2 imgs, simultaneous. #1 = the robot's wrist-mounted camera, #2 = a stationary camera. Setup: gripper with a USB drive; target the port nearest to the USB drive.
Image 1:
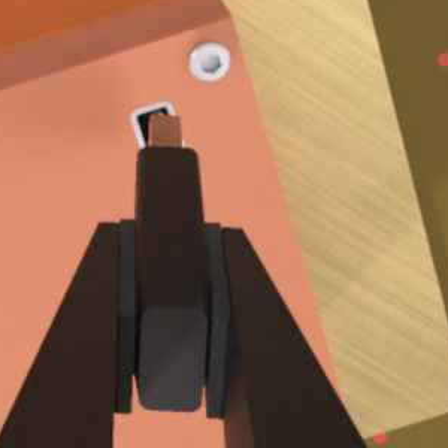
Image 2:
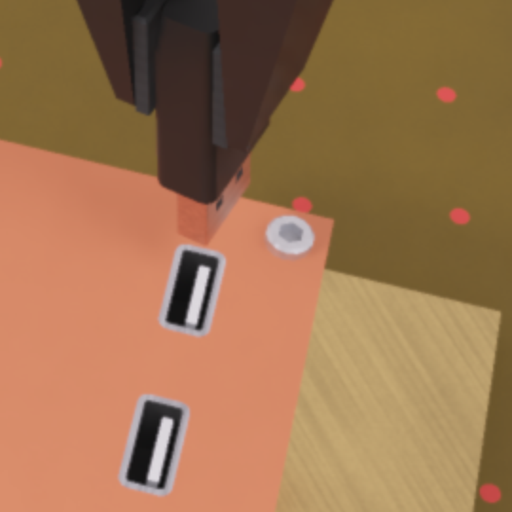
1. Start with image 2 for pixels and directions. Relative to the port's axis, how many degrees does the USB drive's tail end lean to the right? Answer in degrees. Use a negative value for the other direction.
-8

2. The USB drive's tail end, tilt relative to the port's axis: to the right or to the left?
Left

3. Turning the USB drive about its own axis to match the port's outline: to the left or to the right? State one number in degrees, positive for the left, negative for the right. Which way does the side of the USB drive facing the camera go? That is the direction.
-18

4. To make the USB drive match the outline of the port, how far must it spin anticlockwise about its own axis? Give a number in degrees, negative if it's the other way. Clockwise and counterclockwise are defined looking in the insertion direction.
18

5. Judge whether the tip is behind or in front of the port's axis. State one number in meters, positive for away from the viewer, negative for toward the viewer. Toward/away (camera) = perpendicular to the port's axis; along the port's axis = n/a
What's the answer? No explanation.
0.0054

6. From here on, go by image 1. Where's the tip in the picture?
[163, 149]

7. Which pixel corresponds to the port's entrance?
[161, 144]

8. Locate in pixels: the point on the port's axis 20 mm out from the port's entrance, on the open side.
[182, 210]

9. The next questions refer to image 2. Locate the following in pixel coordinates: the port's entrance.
[192, 289]

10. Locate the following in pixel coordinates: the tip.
[213, 208]

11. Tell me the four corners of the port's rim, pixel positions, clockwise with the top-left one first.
[182, 248], [220, 257], [202, 332], [164, 322]

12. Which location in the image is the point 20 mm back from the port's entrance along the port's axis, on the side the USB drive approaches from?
[215, 200]

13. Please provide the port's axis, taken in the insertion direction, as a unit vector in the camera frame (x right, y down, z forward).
[-0.05, 0.56, 0.83]

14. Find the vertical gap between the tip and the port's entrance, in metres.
0.0114 m

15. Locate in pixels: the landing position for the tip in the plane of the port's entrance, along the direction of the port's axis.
[200, 258]

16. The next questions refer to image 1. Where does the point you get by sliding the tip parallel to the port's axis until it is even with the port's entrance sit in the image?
[152, 115]
